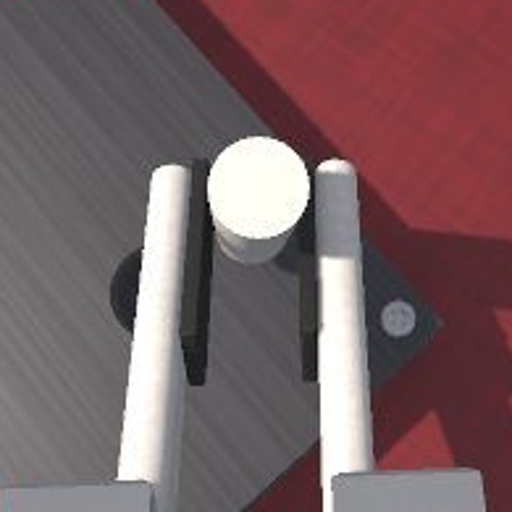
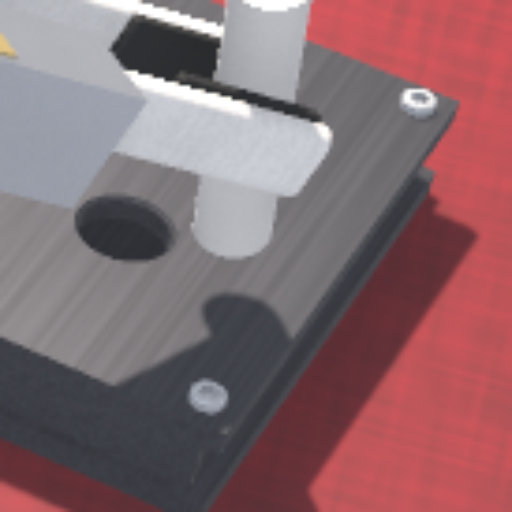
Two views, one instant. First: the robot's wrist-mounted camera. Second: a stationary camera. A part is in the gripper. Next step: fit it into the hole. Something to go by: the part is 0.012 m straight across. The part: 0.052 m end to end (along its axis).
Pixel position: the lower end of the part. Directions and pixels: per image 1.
(252, 226)
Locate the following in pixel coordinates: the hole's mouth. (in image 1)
(159, 290)
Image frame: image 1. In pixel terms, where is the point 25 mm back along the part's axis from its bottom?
(255, 210)
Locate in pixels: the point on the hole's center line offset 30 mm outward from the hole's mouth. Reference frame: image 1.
(135, 251)
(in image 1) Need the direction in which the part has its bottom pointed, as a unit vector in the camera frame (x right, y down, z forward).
[-0.08, 0.24, 0.97]
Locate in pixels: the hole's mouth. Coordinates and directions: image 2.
(125, 228)
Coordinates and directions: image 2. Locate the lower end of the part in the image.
(232, 229)
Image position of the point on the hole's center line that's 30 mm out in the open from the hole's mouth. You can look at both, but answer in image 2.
(165, 79)
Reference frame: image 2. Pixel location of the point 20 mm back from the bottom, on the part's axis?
(246, 137)
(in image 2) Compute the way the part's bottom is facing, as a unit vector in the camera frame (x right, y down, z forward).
[0.05, 0.59, 0.80]
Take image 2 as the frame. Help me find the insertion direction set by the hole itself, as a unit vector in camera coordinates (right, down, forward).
[-0.08, 0.67, 0.74]
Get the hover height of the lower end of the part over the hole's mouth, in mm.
11
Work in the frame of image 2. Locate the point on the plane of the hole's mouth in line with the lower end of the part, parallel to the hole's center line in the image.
(215, 285)
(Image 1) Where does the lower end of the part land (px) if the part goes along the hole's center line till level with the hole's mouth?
(254, 242)
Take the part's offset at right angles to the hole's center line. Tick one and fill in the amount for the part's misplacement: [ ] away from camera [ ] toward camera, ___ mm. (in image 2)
Toward camera, 8 mm
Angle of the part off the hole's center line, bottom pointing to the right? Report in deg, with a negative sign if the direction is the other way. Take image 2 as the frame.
5.2
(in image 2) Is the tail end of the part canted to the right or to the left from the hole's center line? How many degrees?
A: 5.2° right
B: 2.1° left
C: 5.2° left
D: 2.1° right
C
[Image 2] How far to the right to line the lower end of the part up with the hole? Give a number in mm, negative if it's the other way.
-16
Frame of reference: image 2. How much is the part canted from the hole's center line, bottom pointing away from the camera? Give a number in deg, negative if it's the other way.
7.5
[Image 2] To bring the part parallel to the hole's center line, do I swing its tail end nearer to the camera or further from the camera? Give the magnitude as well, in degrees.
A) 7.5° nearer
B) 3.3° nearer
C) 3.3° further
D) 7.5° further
D
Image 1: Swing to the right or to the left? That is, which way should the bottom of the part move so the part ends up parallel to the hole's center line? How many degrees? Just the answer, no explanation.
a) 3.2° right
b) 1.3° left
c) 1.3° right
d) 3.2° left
a
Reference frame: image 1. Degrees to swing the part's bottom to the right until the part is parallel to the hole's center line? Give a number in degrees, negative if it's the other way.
3.2
